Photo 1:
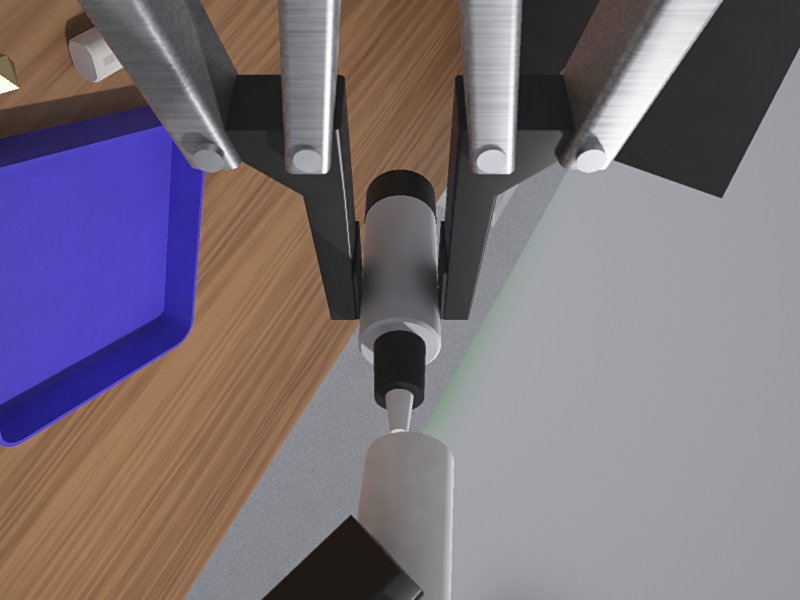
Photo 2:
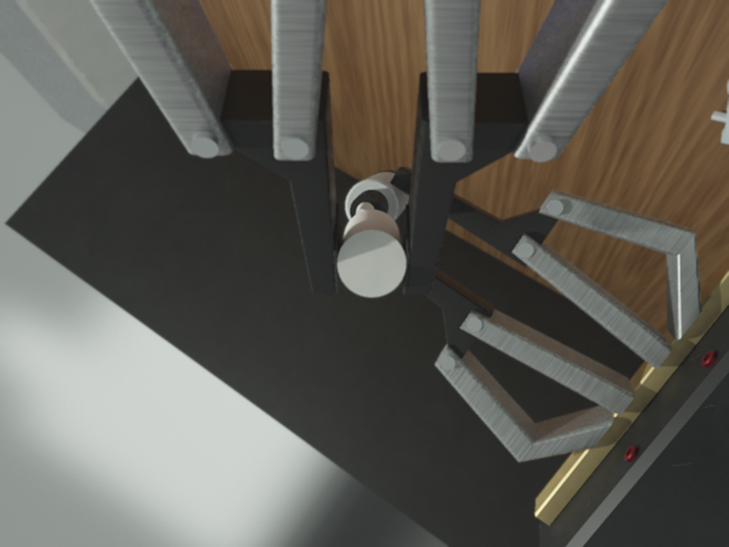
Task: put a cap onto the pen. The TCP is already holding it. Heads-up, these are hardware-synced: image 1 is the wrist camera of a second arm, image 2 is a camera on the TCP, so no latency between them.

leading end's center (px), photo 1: (409, 459)
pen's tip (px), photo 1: (399, 433)
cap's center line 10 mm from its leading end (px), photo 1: (405, 511)
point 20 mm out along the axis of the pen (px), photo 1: (398, 540)
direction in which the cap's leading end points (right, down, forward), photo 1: [0.08, -0.63, 0.77]
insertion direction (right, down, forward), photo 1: [0.00, -0.72, 0.69]
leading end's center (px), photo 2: (372, 236)
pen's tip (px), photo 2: (361, 214)
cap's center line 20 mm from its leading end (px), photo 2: (371, 250)
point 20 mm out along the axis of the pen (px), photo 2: (348, 224)
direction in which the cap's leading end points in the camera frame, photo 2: [0.01, -0.21, 0.98]
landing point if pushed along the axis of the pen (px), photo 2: (376, 231)
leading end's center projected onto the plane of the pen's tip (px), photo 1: (409, 414)
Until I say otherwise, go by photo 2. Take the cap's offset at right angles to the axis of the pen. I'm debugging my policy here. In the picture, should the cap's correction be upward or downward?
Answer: Upward
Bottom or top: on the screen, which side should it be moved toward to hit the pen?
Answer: top
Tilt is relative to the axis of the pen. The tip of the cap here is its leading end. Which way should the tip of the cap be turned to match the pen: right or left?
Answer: Right
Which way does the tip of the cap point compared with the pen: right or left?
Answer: Left
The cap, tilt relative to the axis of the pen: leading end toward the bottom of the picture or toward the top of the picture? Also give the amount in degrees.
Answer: 0.0°
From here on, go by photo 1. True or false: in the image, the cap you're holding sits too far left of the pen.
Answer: False
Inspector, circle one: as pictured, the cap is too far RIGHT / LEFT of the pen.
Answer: Right
